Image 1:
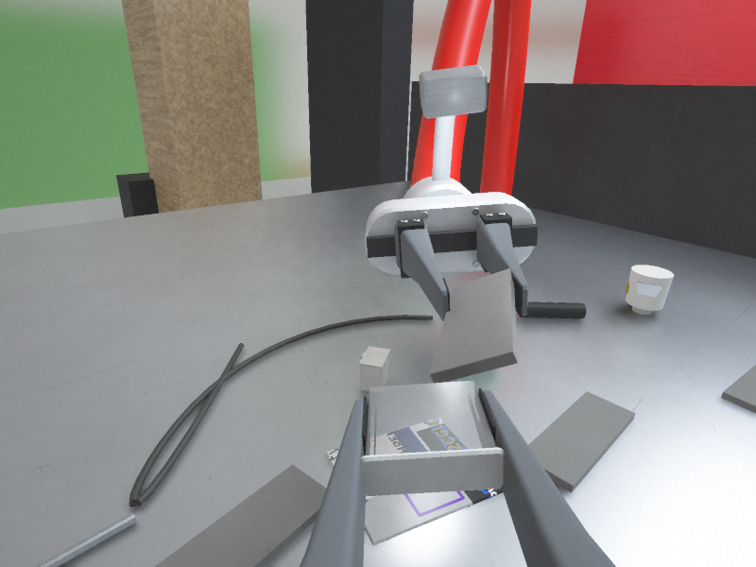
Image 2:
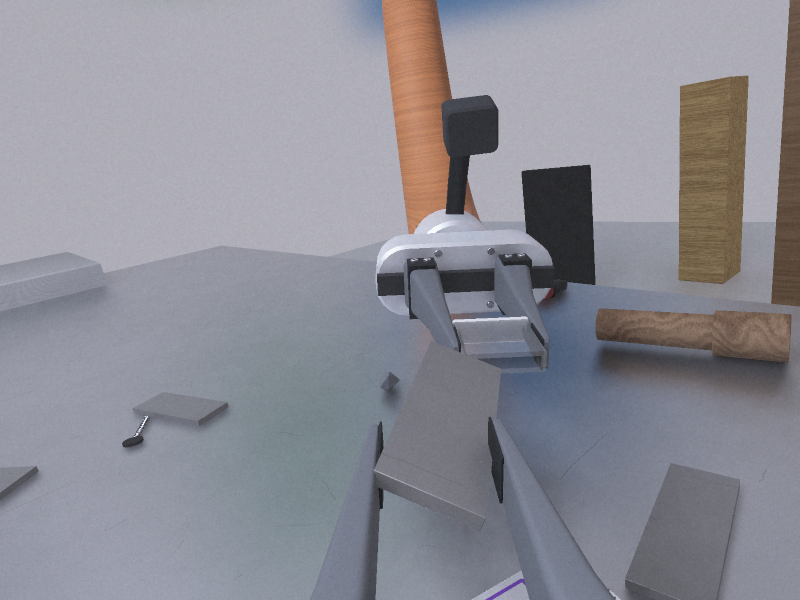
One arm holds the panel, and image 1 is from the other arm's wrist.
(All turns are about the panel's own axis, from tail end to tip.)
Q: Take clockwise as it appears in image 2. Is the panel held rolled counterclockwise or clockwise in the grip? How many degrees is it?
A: 21° clockwise
